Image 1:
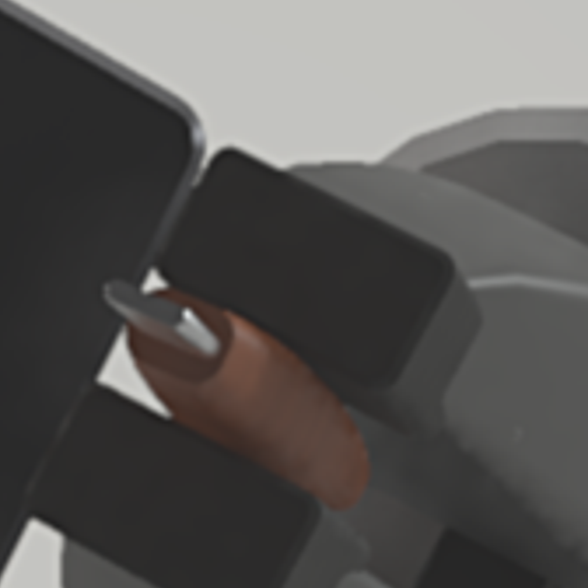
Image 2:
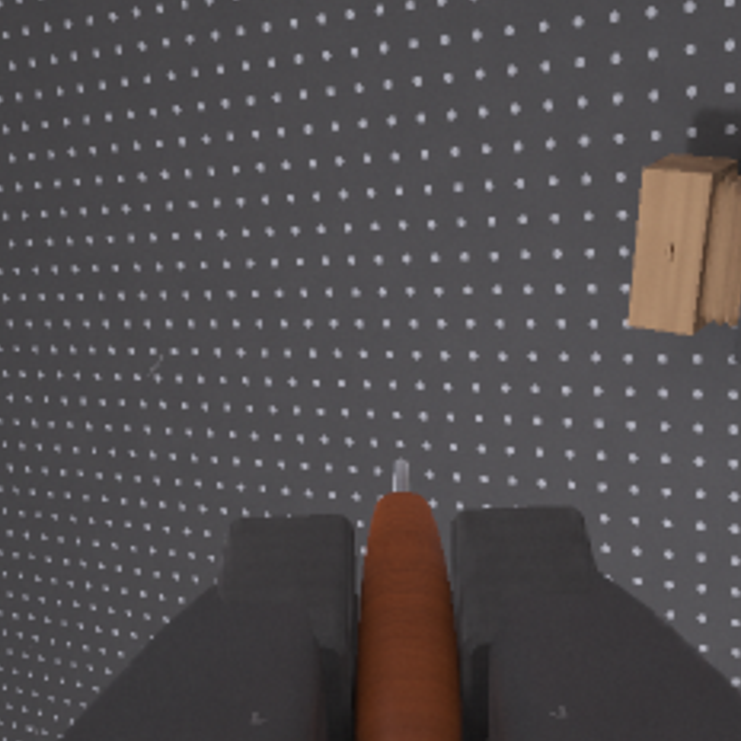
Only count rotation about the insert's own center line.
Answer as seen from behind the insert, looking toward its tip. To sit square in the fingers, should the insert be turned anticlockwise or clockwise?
Anticlockwise

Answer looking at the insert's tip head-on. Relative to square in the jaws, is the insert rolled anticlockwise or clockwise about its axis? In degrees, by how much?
4° anticlockwise
